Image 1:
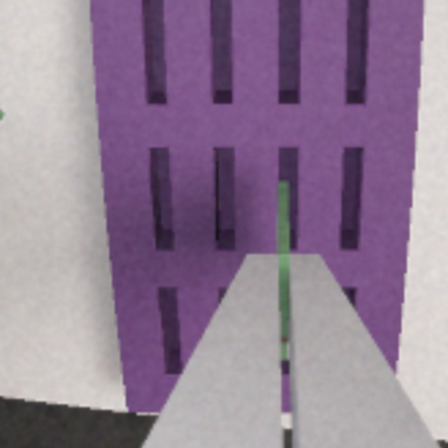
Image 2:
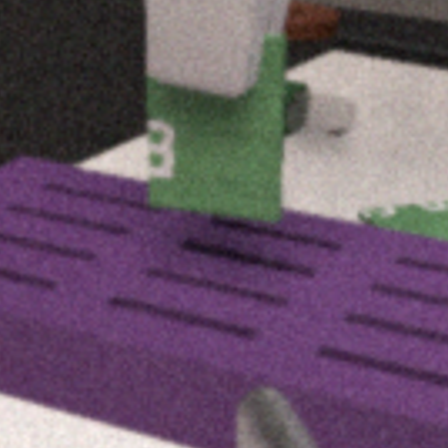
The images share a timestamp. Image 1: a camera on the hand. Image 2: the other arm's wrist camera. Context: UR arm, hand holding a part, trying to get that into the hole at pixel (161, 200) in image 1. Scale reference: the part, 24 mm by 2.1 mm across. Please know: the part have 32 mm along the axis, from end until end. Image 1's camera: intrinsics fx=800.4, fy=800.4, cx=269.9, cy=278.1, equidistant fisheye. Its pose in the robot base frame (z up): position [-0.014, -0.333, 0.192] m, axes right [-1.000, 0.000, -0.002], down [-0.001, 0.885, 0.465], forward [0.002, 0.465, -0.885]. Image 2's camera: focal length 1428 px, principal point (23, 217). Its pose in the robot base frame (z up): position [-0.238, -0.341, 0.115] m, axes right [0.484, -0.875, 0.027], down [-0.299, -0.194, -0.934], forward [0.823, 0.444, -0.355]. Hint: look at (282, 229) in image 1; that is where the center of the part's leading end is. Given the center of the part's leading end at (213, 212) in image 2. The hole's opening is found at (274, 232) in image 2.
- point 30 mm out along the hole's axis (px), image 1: (143, 255)
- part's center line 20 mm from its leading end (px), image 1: (283, 276)
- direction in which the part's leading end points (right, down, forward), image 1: [0.01, -0.53, 0.85]
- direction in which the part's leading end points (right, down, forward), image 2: [0.03, 0.95, 0.32]
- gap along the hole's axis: 12.7 mm
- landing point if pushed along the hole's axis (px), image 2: (208, 279)
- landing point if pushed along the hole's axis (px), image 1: (281, 208)

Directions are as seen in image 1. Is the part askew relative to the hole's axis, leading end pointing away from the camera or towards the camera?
towards

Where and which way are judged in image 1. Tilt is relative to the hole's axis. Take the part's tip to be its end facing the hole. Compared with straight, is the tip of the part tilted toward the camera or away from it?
The tip is tilted 4° toward the camera.

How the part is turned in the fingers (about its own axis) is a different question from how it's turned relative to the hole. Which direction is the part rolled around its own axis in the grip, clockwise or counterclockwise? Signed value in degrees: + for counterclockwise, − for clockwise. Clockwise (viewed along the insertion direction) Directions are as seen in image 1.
0

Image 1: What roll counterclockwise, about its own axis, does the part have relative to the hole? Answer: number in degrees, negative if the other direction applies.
0

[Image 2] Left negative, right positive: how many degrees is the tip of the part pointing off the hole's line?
4°
